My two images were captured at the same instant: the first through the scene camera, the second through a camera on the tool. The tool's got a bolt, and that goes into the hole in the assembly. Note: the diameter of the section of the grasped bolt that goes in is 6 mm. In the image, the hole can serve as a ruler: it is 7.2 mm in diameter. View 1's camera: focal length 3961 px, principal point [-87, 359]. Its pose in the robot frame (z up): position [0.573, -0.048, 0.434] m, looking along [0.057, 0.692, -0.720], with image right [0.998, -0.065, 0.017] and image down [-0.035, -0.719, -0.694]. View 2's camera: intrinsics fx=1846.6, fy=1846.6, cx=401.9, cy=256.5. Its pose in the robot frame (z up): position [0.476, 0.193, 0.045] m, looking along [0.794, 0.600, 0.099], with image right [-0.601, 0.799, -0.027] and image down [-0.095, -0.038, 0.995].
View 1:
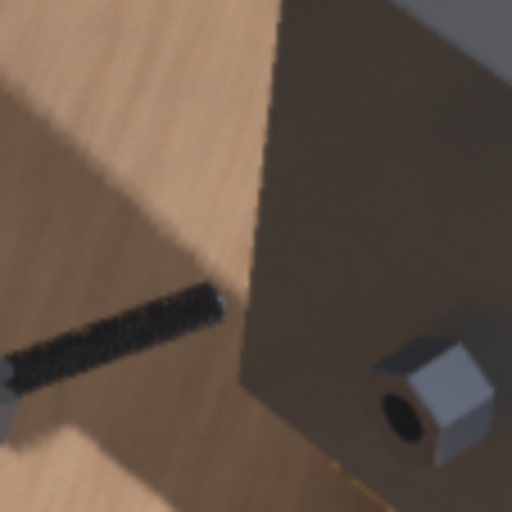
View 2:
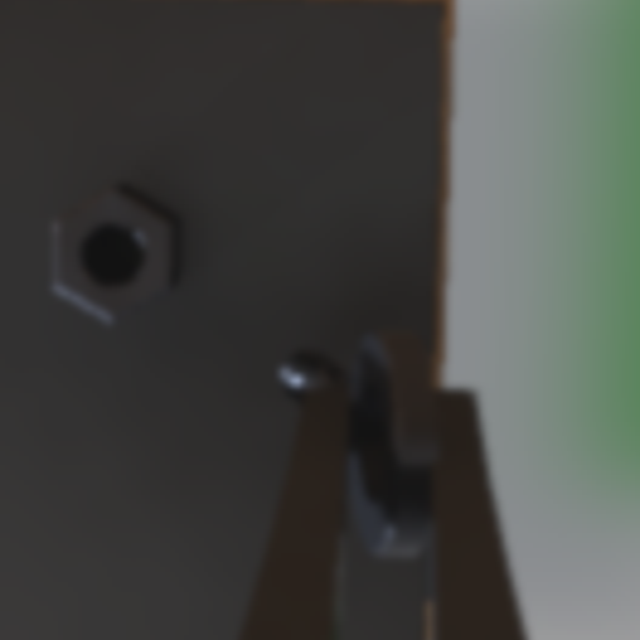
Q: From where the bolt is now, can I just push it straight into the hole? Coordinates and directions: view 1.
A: No. Tilt the bolt's tail end 11° toward the bottom of the picture and 8° toward the viewer, pivoting on its tip. Move the bolt 25.6 mm toward the bottom of the picture and 2.8 mm toward the viewer. Then push it straight in.
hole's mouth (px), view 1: [401, 419]
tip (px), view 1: [214, 301]
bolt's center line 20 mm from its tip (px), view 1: [76, 352]
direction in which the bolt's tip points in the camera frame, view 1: [0.89, -0.33, 0.31]
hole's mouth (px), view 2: [111, 255]
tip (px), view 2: [307, 375]
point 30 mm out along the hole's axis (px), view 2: [64, 285]
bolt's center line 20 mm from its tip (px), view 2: [345, 406]
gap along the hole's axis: 12.0 mm
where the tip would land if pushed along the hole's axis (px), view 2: [312, 358]
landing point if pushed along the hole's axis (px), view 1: [282, 259]
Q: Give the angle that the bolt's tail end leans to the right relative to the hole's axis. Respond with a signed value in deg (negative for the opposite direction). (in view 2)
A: 14
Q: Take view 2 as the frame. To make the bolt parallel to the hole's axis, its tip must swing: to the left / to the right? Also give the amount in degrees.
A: 14° right
